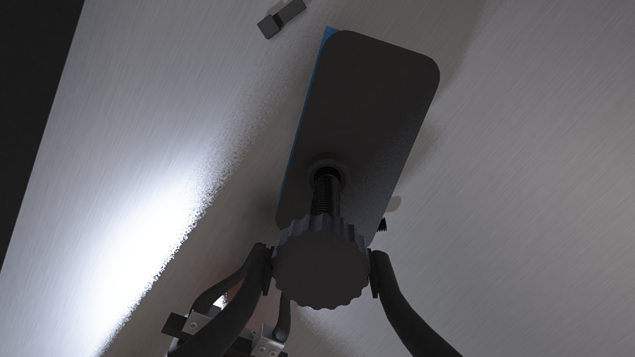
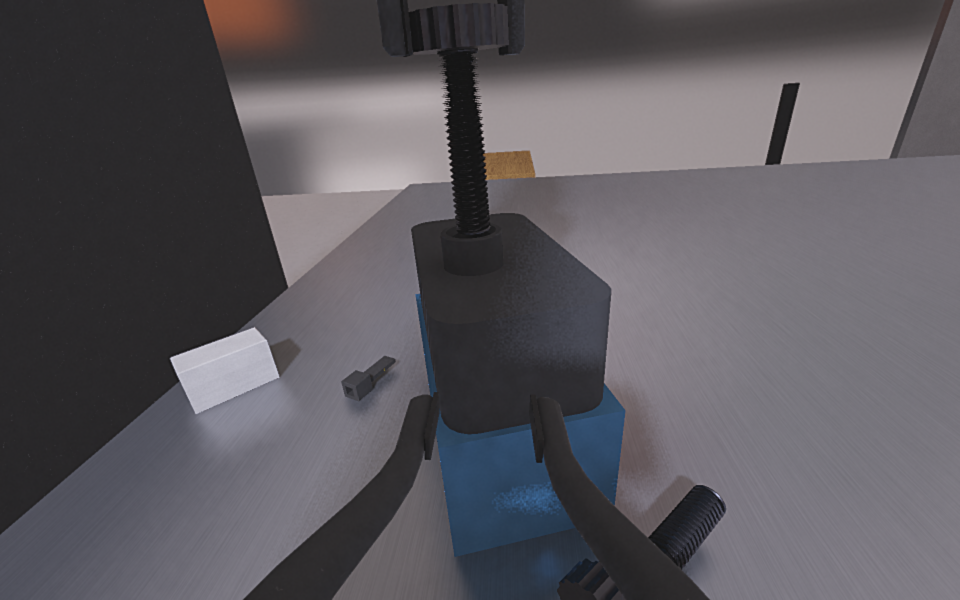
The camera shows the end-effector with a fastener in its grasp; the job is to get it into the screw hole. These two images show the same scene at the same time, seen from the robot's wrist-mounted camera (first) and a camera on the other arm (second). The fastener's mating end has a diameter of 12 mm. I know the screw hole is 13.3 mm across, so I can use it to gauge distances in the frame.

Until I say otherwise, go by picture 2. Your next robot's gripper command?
Tilt the fastener's tail end 3° further from the camera, pivoting on its tip. Move the fastener 0.9 mm to the left and 1.7 mm further from the camera. Then push it straight in.
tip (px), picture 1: x=327, y=185
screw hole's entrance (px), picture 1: x=327, y=180
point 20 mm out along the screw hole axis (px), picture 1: x=327, y=198
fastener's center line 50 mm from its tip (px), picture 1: x=321, y=248
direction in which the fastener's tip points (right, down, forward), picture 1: [0.07, -0.38, 0.92]
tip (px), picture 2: x=473, y=229
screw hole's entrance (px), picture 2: x=471, y=230
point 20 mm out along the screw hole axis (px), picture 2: x=466, y=170
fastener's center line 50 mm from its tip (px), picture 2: x=458, y=60
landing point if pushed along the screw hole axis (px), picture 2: x=473, y=231
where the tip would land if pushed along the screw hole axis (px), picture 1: x=327, y=184
